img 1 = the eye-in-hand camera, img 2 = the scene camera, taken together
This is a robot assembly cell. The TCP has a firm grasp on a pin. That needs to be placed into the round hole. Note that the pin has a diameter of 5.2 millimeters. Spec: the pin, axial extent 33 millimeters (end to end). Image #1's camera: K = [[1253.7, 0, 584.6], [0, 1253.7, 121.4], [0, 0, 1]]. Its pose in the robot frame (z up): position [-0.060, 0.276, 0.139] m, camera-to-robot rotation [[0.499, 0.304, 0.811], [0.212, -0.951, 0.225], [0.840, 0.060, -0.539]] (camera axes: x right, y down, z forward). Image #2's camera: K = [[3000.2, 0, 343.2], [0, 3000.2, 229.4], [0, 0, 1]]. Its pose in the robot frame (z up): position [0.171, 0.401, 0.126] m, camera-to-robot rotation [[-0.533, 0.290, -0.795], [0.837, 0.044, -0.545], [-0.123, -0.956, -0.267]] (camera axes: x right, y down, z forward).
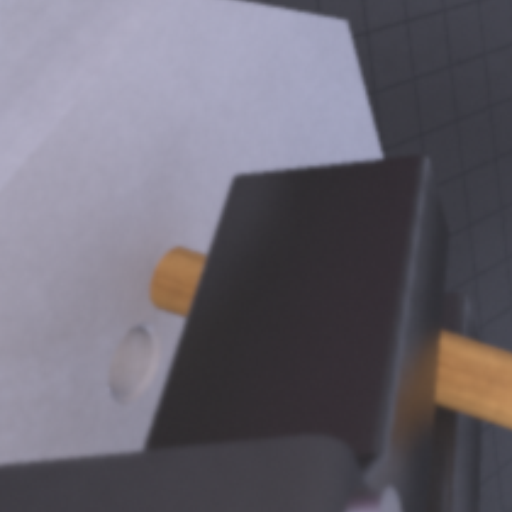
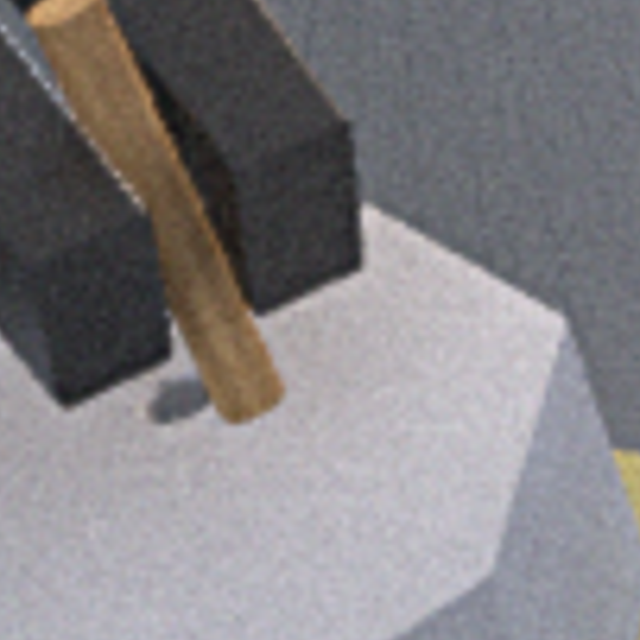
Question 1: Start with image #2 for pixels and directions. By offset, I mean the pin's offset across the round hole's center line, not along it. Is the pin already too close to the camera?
Yes

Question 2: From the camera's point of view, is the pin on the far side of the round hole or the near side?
The near side

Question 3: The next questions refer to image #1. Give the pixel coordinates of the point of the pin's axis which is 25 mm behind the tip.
(455,371)

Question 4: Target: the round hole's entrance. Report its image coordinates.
(135,363)

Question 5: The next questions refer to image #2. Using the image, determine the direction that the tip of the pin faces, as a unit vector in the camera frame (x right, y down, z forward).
[0.36, 0.82, 0.45]

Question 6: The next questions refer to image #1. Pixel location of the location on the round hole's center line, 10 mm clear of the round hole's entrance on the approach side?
(247,395)

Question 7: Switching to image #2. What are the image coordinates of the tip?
(252,401)

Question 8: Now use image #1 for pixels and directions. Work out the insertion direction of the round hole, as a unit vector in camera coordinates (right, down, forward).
[-0.94, -0.19, 0.27]

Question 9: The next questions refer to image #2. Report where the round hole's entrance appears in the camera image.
(179,396)

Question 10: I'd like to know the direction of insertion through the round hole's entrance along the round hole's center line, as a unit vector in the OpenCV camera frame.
[0.32, 0.82, 0.48]

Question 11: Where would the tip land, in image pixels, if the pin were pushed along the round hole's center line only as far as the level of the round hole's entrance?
(253,404)

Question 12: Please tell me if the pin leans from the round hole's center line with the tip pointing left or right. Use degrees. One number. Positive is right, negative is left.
3

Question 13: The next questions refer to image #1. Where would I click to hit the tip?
(170,277)

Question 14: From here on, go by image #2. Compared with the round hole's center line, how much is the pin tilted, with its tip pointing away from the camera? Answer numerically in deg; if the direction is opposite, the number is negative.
-2

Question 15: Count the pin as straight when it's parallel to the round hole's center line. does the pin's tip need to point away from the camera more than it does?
yes

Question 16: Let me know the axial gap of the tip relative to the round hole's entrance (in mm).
0.3 mm

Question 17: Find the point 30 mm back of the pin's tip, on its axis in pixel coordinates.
(83,46)

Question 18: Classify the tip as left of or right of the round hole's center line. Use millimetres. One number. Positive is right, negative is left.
4.7

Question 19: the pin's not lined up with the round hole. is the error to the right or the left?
to the right

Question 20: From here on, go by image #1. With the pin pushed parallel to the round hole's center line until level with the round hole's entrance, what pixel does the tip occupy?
(167,276)
